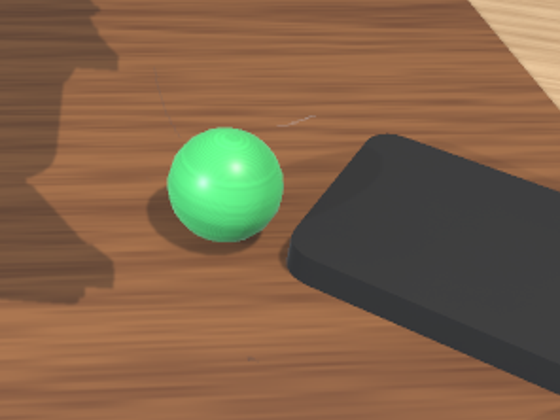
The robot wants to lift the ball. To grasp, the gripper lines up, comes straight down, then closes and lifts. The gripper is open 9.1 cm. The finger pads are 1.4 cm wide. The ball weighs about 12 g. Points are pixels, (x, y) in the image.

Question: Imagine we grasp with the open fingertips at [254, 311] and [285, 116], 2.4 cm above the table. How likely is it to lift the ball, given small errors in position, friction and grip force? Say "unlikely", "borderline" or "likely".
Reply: unlikely
